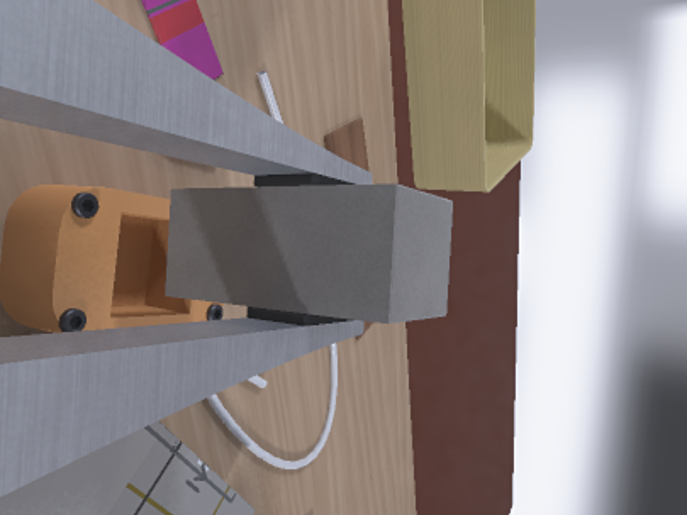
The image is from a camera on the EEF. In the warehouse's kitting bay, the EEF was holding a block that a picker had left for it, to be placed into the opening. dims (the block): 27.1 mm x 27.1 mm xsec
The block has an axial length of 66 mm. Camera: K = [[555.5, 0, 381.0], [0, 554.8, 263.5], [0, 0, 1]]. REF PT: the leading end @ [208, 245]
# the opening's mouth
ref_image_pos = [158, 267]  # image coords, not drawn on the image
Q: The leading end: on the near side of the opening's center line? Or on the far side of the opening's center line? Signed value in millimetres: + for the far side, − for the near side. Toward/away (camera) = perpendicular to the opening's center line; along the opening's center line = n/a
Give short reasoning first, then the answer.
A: Leading end at [208, 245], opening at [158, 267]
Gap along the axis ≈ 19.5 mm
Pushed straight in, it lands at [157, 239]
Its miss has a component of 4.9 px to the near side
Scale that way ≈ 2.75 px/mm
Offset = 4.9 / 2.75 = 1.8 mm
=> -1.8
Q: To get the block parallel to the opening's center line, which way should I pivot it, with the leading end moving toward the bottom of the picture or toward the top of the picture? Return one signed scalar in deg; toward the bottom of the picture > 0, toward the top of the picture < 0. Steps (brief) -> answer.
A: Leading end at [208, 245]
50 mm back along its center line: [362, 253]
If it were straight, that would be at [370, 263]
The difference has a component of 8.8 px toward the top of the picture
At about 4.32 px/mm, that's 8.8 / 4.32 = 2.0 mm
Its back end leans asin(2.0 / 50) = 2° that way, so its leading end points toward the bottom of the picture
=> -2
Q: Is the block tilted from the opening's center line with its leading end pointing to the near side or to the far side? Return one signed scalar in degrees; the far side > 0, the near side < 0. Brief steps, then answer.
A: If it were straight, the block would be seen about 47° from end-on
It's seen about 42° from end-on
Its back end leans 47 - 42 = 5° to the near side, so its leading end points to the far side
=> 5
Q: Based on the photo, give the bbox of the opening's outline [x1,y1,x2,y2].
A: [110, 211, 199, 318]
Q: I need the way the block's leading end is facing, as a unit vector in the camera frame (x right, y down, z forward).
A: [-0.86, -0.05, 0.51]
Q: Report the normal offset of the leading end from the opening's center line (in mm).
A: 8.1
